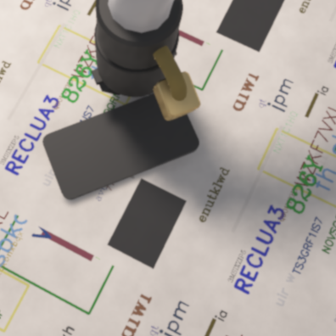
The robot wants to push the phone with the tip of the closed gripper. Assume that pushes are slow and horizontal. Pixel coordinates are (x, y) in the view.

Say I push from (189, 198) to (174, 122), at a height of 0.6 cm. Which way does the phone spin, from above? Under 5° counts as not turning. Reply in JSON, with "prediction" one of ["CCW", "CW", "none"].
{"prediction": "CCW"}
